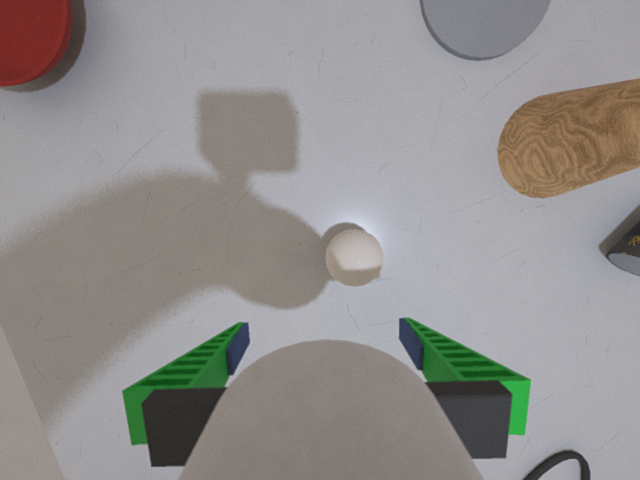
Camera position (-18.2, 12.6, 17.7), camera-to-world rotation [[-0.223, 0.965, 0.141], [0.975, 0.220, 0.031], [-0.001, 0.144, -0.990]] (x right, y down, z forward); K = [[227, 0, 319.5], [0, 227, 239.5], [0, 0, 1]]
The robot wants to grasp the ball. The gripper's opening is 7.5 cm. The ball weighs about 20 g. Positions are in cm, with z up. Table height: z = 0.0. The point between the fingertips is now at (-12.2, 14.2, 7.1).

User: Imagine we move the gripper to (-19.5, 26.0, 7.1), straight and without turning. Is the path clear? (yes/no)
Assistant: yes

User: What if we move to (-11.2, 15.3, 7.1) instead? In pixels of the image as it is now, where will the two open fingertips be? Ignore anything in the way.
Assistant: (267, 355) and (414, 351)

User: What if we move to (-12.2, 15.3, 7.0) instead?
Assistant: (271, 335) and (419, 331)

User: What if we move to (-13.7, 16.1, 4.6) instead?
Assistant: (298, 294) and (422, 291)
